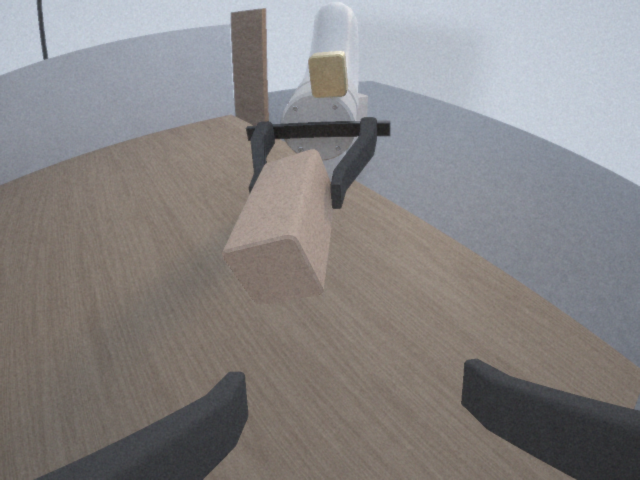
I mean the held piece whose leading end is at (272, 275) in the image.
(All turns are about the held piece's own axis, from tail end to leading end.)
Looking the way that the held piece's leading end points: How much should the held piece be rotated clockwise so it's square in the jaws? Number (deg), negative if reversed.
-16
